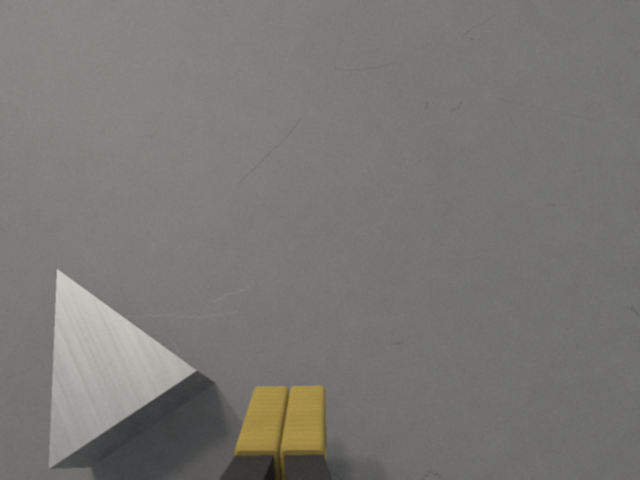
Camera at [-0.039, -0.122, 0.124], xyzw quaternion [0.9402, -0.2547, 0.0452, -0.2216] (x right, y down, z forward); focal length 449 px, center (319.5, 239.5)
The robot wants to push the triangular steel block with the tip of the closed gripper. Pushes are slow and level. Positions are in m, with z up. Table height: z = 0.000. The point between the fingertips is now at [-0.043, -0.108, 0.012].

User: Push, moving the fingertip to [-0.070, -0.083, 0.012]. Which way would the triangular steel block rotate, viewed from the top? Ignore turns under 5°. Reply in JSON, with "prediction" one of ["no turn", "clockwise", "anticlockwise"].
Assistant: {"prediction": "anticlockwise"}

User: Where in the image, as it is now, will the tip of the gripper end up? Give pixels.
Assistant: [145, 374]
